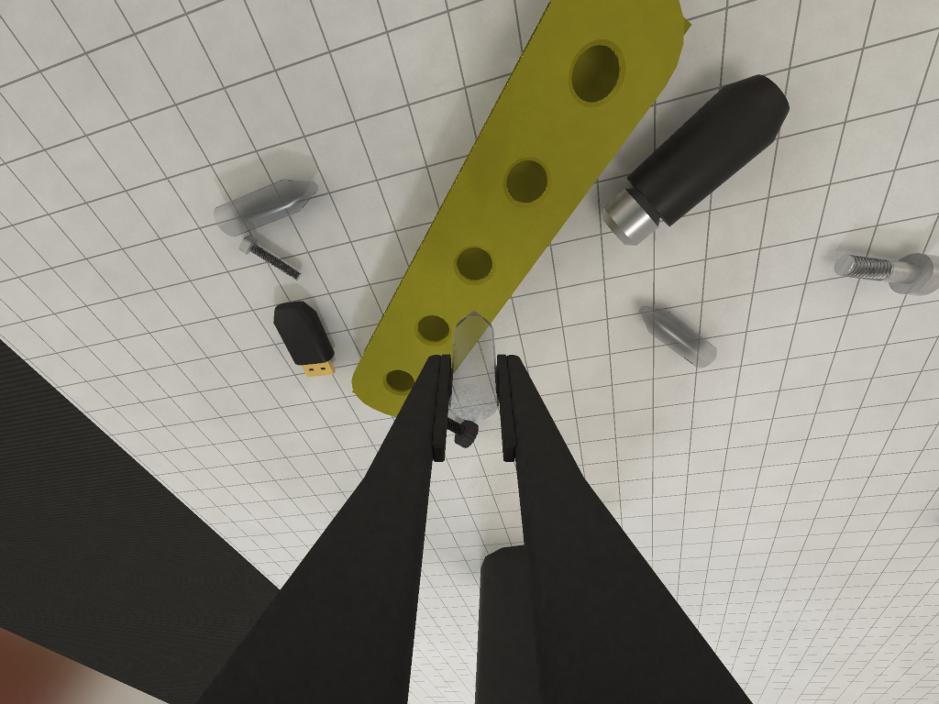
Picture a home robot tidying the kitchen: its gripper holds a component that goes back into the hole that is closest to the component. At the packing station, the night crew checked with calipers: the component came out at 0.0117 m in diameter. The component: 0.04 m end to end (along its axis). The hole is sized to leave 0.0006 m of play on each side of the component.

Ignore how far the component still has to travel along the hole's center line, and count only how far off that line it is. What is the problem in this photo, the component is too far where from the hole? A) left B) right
B
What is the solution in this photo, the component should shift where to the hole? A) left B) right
A
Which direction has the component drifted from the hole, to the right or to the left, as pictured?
It has drifted to the right.
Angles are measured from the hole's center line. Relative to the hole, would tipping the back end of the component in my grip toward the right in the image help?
No
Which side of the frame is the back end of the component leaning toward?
Right
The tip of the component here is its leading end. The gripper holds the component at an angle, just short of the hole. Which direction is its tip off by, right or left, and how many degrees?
Left, 3 degrees
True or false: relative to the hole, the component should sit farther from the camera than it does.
False
